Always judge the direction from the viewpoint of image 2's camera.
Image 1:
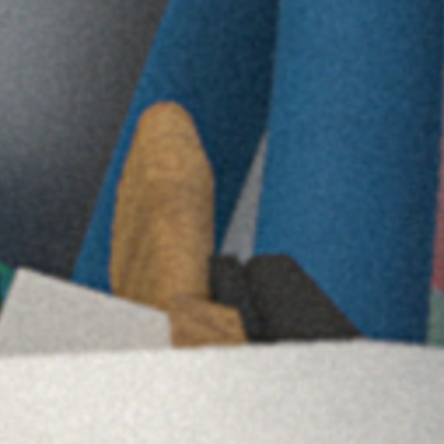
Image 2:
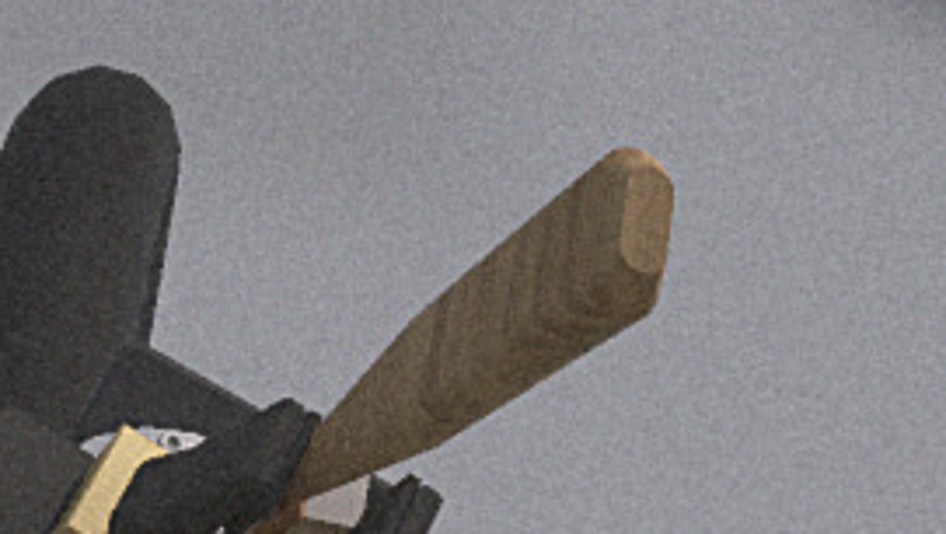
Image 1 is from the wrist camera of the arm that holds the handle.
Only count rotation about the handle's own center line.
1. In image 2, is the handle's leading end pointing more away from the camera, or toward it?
Toward
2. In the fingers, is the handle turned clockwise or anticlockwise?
Anticlockwise
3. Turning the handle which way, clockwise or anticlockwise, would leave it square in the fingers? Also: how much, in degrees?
Clockwise, 19.7°
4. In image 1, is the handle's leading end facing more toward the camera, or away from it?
Away
